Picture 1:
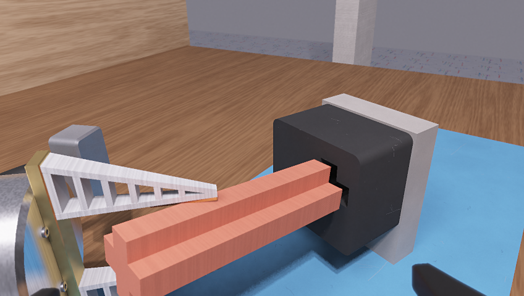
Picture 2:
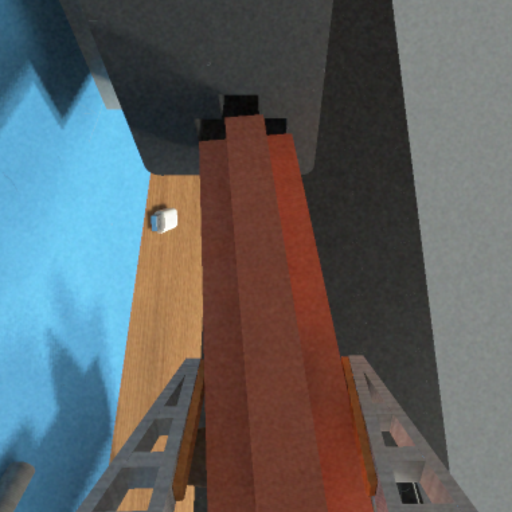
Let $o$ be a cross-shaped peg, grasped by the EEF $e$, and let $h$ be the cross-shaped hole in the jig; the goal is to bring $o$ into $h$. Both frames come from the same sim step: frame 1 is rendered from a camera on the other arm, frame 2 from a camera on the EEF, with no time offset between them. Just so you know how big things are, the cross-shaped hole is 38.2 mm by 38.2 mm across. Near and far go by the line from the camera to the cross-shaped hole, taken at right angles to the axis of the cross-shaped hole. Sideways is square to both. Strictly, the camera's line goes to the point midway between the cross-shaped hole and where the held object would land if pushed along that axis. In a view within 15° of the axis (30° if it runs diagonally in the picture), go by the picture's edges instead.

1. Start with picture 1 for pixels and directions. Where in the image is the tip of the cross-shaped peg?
[318, 187]

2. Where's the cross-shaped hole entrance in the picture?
[327, 186]

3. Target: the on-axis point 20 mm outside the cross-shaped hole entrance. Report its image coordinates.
[305, 196]

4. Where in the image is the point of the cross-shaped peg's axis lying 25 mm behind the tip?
[293, 198]

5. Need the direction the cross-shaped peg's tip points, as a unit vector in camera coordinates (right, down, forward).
[0.73, -0.19, 0.65]

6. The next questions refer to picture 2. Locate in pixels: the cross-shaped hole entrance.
[241, 133]

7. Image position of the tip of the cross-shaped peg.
[247, 149]

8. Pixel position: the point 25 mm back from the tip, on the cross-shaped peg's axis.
[253, 199]

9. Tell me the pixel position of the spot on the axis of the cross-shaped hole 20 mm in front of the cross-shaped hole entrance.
[239, 166]

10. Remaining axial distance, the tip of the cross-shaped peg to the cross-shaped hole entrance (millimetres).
9.3 mm

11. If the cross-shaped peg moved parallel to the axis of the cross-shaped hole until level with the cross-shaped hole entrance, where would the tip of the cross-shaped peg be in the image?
[248, 134]

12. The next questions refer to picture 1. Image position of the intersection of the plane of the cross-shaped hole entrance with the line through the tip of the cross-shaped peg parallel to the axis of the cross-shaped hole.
[328, 183]

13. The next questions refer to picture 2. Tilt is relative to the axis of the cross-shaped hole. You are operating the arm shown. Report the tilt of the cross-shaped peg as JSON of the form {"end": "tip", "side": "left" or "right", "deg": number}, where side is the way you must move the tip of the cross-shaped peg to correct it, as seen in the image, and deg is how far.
{"end": "tip", "side": "right", "deg": 7.8}

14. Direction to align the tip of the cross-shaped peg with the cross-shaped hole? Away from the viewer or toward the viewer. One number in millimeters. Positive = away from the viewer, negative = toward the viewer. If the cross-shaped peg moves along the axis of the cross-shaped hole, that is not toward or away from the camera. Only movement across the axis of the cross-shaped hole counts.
-0.5

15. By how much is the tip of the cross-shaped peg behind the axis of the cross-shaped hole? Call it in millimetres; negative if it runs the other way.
0.5

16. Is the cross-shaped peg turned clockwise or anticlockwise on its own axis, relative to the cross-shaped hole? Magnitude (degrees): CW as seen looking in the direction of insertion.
0.0°

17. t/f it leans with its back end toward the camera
false

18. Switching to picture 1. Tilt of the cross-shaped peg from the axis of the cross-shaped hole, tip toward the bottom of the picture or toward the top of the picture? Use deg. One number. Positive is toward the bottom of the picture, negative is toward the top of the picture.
1.3

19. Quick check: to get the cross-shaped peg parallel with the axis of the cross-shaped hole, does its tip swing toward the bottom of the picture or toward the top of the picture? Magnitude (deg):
1.3° up

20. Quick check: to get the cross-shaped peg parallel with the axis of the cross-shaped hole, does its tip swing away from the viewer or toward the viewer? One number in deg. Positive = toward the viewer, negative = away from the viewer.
9.2

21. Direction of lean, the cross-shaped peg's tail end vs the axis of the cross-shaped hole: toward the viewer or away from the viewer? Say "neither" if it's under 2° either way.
Toward
